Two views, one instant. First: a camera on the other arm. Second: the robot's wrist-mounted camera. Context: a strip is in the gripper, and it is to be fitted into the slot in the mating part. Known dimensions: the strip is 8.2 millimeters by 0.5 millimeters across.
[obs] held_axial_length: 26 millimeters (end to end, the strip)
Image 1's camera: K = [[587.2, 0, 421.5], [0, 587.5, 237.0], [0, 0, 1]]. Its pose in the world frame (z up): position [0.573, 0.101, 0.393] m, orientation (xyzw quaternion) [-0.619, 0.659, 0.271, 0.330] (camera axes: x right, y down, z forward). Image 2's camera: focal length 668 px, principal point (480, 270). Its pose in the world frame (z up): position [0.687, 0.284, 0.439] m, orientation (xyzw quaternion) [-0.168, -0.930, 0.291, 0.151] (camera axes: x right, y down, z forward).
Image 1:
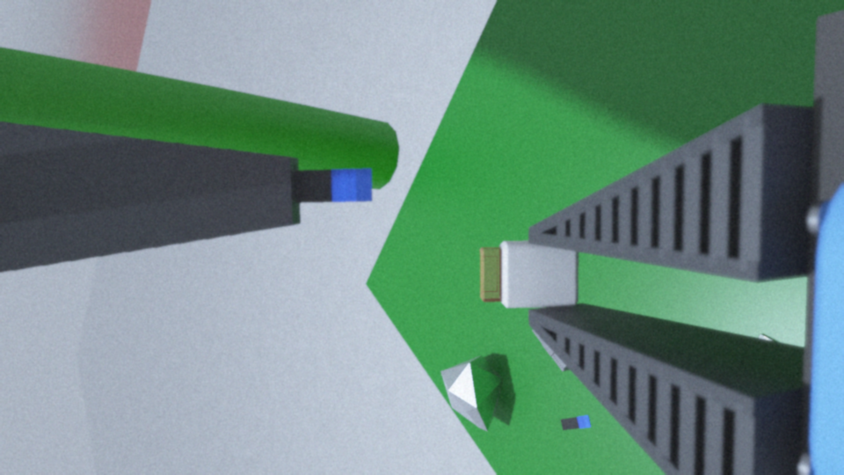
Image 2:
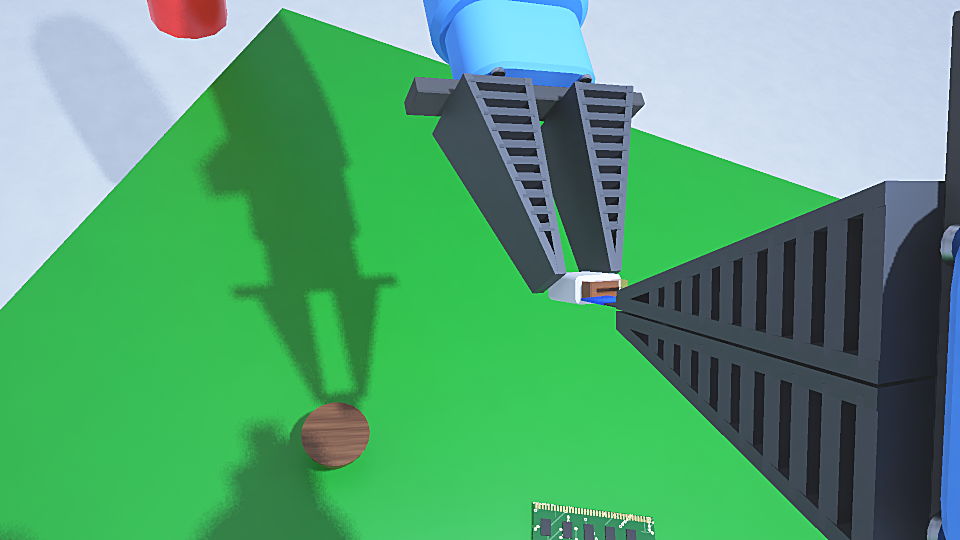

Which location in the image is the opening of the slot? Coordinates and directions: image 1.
(481, 274)

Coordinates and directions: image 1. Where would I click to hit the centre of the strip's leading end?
(371, 185)

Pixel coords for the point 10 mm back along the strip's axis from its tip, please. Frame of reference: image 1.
(332, 185)

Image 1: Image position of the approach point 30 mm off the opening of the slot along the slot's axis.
(364, 276)

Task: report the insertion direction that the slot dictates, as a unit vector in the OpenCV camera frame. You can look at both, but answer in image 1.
[1.00, -0.02, 0.00]

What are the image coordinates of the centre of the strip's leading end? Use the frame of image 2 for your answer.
(594, 297)

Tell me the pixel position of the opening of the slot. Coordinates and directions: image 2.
(609, 290)

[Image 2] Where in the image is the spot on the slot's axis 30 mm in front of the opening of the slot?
(677, 298)

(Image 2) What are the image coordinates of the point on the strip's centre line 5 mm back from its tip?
(606, 300)

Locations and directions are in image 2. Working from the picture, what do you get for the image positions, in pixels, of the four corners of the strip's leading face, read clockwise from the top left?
(580, 298), (608, 295), (608, 297), (580, 300)

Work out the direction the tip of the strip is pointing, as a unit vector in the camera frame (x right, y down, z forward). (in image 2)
[-0.40, -0.07, 0.91]

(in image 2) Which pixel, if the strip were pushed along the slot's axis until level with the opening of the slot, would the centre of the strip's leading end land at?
(541, 290)

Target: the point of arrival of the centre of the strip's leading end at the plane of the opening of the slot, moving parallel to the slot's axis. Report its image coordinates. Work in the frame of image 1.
(481, 183)

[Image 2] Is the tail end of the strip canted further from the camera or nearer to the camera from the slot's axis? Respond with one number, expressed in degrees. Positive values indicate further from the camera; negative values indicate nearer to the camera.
1

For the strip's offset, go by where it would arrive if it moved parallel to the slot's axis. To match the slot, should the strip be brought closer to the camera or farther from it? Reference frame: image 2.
Farther

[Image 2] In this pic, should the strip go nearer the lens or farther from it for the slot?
Farther

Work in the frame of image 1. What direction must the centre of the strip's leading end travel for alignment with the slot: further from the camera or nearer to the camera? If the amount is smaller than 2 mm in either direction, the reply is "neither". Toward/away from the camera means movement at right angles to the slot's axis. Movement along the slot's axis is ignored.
Further

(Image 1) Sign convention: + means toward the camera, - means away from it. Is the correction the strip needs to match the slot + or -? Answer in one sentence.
The correction is -.
